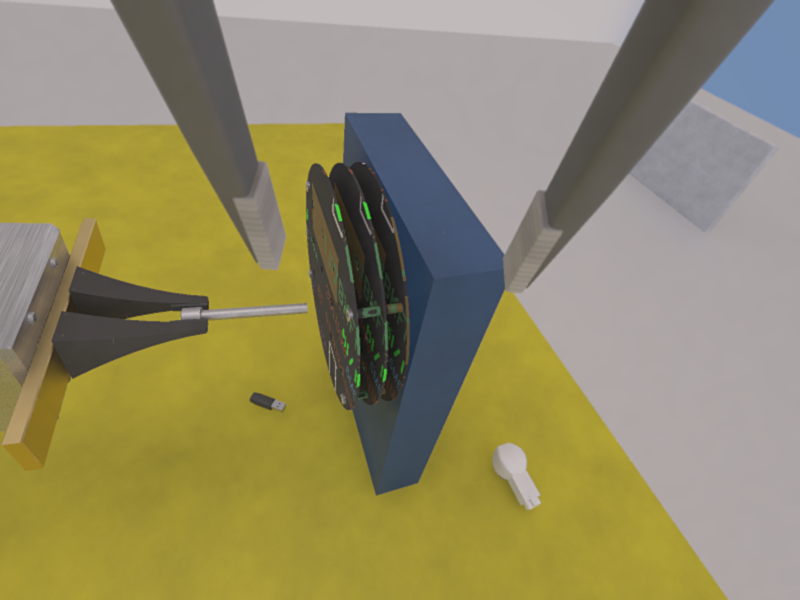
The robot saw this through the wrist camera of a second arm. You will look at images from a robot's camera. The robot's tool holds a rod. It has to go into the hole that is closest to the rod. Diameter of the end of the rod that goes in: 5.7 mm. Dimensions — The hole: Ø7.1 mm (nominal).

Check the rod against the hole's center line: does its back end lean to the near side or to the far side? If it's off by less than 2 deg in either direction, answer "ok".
far side
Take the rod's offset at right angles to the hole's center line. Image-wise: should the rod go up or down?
Down
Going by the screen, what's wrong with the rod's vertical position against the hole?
It's high
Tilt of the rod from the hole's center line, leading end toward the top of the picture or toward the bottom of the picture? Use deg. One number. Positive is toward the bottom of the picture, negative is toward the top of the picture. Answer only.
4.2
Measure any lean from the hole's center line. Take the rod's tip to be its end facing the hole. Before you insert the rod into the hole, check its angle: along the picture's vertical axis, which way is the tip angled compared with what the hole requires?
Down
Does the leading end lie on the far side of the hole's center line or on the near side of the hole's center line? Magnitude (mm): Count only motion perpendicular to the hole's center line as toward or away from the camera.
Can't tell exactly from this view: somewhere between 5 mm to the near side and 8 mm to the far side. A closer look or another angle would help.
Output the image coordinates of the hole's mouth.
(345, 305)
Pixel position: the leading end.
(307, 308)
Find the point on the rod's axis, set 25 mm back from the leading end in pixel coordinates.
(259, 311)
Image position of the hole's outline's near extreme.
(346, 305)
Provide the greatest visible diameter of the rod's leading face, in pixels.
10 px
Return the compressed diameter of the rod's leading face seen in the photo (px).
0 px
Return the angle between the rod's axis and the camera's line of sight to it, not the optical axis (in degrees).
88.5 deg
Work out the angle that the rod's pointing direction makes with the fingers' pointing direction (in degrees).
6.4 deg
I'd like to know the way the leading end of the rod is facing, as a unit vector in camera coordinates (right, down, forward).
[0.97, -0.07, 0.25]
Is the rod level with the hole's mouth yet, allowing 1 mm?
no
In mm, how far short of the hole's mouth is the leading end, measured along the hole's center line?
20 mm
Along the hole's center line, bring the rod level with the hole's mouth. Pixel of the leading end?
(342, 303)
